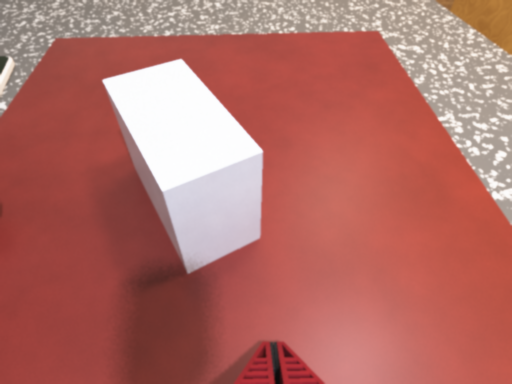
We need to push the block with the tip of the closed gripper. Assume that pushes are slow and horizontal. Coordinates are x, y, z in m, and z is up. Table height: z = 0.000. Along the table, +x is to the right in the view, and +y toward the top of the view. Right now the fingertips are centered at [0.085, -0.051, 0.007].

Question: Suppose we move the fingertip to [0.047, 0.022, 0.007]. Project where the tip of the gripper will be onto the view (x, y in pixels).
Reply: [207, 224]

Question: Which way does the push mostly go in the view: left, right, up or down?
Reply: up

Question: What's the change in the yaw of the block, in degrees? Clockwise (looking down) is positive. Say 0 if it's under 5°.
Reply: 0

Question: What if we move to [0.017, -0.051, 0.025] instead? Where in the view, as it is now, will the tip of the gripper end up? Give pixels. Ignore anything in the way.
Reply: [118, 336]

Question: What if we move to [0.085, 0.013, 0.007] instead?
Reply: [269, 236]
